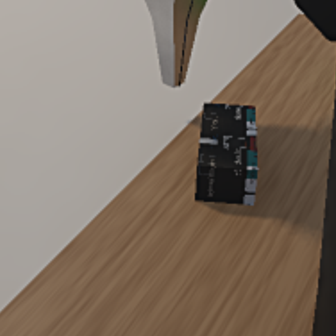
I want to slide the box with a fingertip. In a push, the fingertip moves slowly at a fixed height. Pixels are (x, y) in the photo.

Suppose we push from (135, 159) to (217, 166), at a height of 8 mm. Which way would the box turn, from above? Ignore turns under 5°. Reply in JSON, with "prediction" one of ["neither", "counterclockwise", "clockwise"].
{"prediction": "counterclockwise"}
